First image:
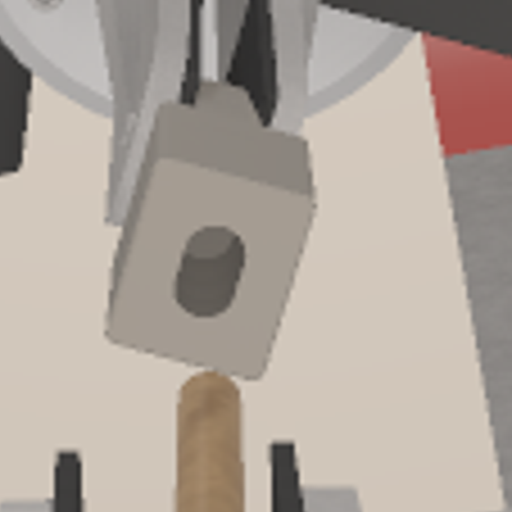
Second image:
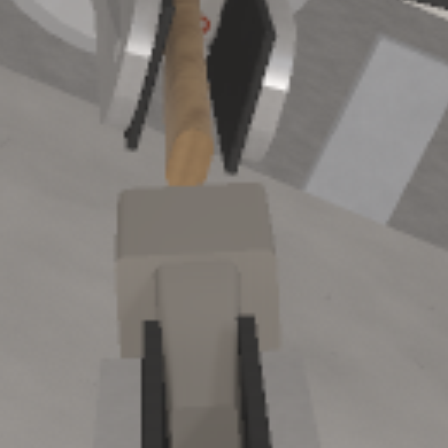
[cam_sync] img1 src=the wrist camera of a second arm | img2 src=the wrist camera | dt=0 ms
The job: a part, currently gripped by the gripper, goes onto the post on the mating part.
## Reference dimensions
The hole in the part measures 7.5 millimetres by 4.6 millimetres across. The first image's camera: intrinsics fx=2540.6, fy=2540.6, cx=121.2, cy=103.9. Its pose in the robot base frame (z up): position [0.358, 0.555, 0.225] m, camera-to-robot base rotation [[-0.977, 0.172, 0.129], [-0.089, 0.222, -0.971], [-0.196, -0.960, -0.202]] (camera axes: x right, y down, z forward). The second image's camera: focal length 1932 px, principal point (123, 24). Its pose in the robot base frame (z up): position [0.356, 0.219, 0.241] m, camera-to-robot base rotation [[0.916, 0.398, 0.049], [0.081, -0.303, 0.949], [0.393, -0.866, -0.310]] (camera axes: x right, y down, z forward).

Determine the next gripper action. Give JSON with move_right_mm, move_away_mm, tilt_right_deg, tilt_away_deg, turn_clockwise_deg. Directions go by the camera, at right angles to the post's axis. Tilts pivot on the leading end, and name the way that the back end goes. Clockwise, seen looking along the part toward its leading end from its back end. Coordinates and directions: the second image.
{"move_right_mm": 0.0, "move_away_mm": 0.1, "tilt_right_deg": 0, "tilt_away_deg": 0, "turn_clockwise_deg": 18}
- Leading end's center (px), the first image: (209, 272)
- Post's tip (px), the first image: (210, 421)
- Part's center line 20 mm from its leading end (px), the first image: (209, 189)
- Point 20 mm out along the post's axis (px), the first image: (209, 311)
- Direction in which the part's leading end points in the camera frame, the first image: [-0.03, 0.28, -0.96]
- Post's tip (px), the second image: (189, 162)
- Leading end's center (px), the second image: (196, 268)
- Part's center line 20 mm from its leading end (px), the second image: (201, 369)
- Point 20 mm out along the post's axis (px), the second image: (193, 235)
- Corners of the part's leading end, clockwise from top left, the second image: (117, 188), (265, 180), (273, 347), (128, 354)
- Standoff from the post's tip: 28.0 mm
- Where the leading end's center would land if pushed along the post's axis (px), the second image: (189, 161)
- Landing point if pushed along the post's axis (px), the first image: (210, 420)
